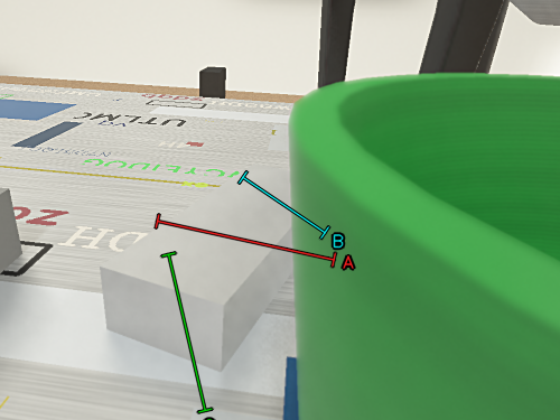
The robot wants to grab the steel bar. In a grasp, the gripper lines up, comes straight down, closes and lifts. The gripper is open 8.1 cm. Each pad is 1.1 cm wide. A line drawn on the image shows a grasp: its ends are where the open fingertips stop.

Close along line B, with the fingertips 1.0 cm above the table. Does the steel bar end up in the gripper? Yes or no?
No
